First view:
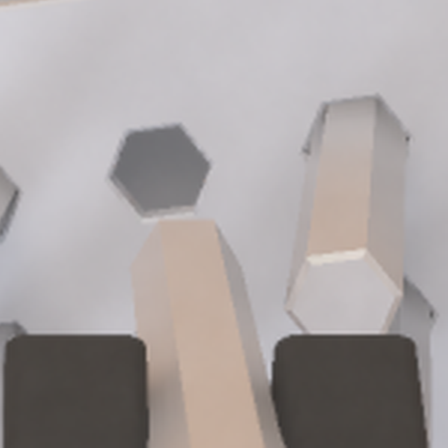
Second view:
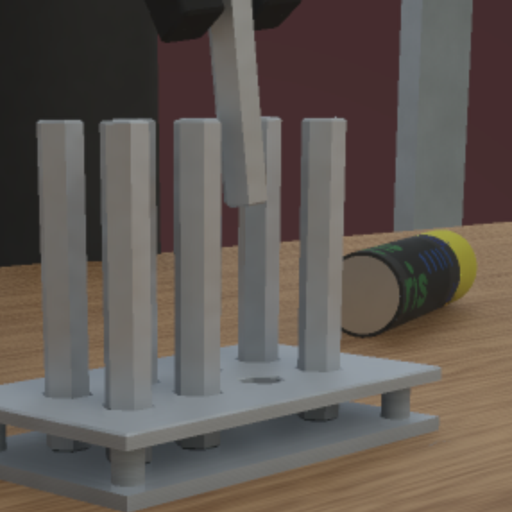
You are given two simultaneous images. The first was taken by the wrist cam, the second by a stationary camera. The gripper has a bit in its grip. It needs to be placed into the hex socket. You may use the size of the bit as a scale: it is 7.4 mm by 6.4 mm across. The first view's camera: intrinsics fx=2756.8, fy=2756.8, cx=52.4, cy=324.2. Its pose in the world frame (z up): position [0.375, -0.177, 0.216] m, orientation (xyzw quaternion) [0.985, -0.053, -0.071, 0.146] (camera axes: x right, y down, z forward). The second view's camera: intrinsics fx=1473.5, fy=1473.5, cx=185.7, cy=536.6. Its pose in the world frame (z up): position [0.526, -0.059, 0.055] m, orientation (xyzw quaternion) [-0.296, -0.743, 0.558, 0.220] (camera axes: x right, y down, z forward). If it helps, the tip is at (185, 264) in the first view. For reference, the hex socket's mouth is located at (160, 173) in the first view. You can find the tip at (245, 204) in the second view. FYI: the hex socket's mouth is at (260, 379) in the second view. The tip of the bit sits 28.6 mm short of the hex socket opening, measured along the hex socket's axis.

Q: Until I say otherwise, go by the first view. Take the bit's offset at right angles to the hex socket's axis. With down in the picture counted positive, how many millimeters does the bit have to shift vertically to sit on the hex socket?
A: 1.0 mm
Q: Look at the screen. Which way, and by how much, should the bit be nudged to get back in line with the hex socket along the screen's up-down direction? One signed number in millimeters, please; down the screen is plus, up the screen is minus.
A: +1.0 mm
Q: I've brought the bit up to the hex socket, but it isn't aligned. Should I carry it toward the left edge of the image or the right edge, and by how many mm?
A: The left edge, 4.2 mm
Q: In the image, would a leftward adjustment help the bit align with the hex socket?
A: Yes
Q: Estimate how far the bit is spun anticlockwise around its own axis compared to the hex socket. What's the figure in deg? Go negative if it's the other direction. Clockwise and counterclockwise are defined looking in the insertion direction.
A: -10
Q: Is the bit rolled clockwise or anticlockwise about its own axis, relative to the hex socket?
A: Clockwise
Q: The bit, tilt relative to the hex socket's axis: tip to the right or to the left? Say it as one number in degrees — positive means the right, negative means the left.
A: -7
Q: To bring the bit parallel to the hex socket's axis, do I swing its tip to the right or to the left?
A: Right
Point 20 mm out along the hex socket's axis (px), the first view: (134, 243)
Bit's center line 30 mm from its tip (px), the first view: (210, 409)
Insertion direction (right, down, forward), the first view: [0.13, -0.29, 0.95]
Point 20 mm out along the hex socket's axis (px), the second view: (261, 257)
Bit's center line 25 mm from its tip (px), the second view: (231, 37)
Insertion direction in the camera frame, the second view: [0.00, 0.96, 0.28]
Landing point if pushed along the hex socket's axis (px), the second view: (244, 383)
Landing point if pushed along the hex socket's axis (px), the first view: (215, 161)
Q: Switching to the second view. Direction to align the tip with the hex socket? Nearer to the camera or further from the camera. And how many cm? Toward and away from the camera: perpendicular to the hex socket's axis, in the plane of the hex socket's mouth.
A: Further, 0.34 cm
